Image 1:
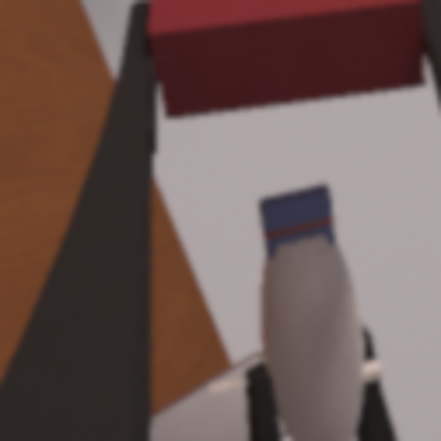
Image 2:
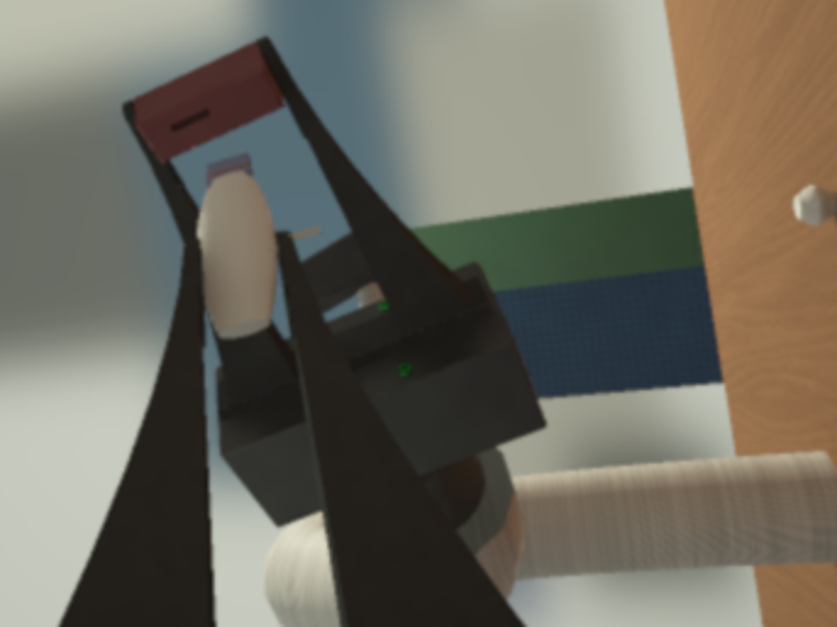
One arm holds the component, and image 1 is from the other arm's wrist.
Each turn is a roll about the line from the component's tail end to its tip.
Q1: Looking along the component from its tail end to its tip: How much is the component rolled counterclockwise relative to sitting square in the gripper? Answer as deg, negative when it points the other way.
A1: 13.0
